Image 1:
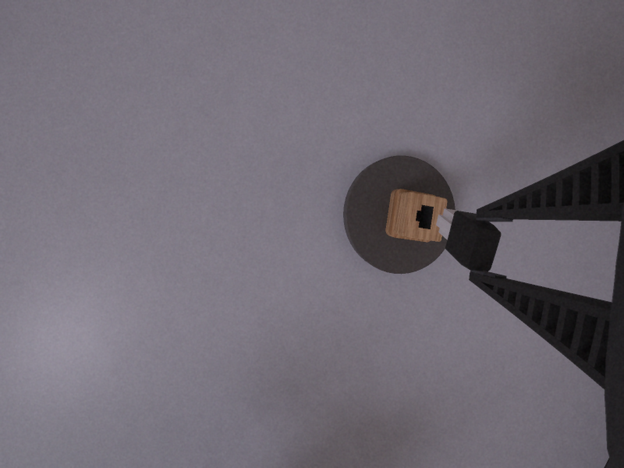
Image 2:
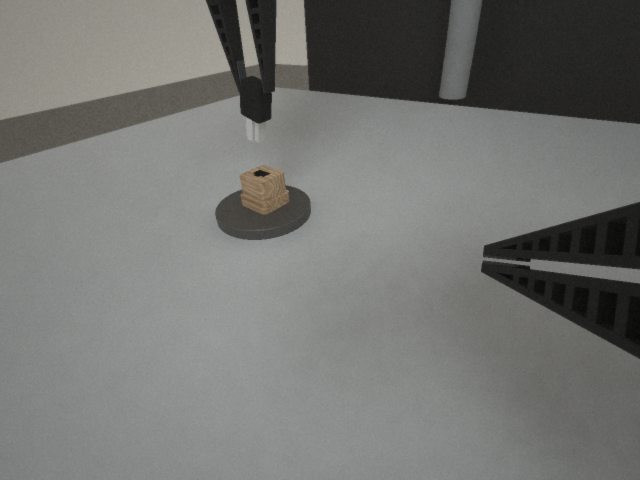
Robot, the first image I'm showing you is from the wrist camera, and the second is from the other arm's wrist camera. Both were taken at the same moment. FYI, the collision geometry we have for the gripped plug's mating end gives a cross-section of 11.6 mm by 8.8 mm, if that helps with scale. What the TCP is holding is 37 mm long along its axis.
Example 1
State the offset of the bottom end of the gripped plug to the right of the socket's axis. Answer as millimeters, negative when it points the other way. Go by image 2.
0
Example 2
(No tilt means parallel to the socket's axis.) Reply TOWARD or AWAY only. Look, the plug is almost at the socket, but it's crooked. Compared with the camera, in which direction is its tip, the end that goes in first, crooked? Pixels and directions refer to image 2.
AWAY
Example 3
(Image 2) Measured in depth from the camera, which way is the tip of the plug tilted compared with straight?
Away from the camera
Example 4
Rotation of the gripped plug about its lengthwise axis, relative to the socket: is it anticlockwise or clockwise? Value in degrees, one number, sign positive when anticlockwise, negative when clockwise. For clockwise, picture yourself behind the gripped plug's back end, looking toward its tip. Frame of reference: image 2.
2
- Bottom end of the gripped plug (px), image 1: (447, 221)
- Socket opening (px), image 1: (426, 217)
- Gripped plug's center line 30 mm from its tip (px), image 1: (476, 244)
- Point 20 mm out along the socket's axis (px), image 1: (443, 219)
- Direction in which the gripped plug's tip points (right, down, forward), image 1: [-0.05, -0.33, 0.94]
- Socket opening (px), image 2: (261, 173)
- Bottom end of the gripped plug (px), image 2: (255, 137)
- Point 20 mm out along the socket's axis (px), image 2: (257, 146)
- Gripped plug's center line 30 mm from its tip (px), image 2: (255, 93)
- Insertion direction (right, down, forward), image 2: [0.05, 0.82, 0.58]
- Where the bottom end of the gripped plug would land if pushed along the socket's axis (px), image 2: (261, 173)
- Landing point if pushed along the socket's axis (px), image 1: (424, 218)
